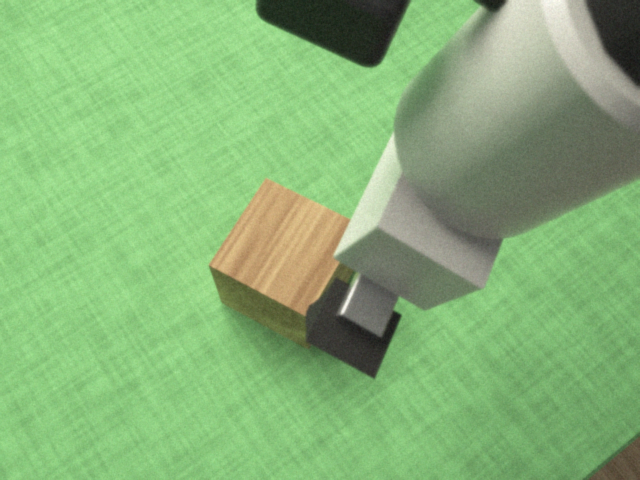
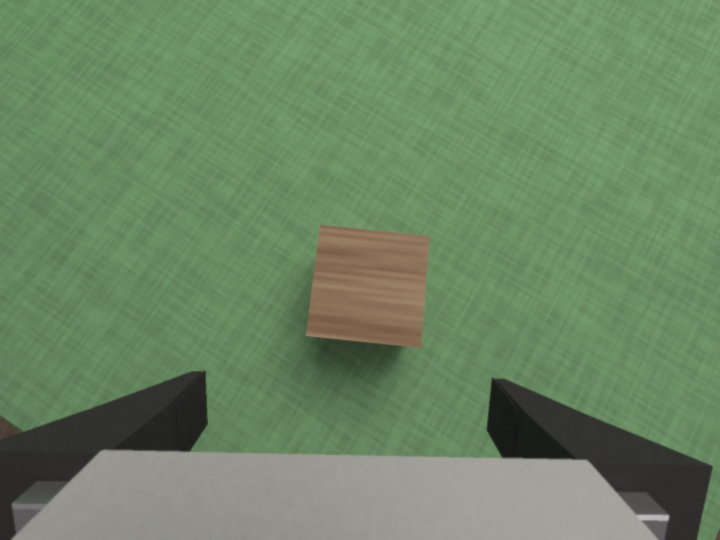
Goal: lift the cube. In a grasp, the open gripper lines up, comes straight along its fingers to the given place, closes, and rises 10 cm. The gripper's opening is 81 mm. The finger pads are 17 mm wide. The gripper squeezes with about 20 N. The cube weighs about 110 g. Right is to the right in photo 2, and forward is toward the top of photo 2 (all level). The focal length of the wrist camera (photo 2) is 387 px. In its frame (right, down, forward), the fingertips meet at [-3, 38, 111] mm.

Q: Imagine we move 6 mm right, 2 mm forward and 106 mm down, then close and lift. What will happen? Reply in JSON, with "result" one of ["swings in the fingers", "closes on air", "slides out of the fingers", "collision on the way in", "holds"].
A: {"result": "closes on air"}

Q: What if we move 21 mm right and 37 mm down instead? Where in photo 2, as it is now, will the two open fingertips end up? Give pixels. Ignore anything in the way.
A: [299, 382] and [510, 387]

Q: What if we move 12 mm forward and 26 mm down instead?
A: [236, 350] and [461, 356]

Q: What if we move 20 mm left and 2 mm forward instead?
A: [136, 389] and [420, 395]
